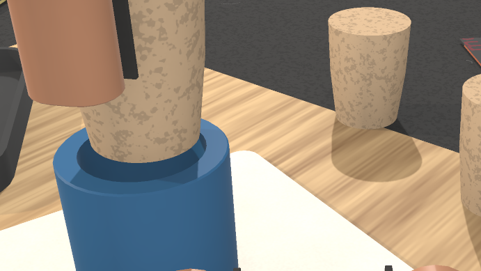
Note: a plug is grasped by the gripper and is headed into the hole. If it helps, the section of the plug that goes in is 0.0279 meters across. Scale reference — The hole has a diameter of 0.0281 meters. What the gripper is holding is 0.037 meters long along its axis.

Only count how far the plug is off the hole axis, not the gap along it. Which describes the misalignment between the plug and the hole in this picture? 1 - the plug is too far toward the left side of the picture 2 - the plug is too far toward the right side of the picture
2
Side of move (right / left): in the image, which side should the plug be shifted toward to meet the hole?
Left
